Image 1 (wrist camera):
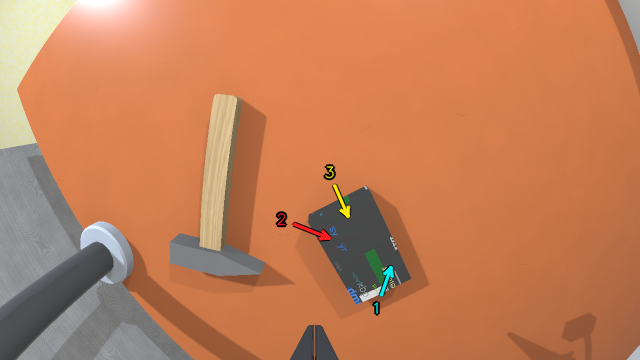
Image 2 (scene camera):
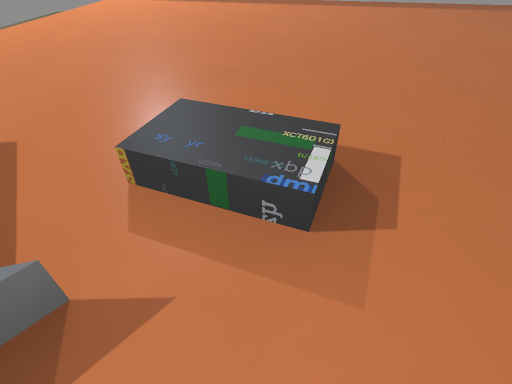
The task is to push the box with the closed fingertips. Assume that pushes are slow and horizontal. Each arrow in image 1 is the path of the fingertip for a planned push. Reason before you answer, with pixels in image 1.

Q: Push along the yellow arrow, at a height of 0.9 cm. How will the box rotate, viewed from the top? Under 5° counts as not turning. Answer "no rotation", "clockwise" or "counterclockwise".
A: Center of mass: (361, 248)
Path: (334, 185) to (347, 215)
The line of the push goes through the center of mass.
That leaves almost no lever to turn it.
Answer: no rotation
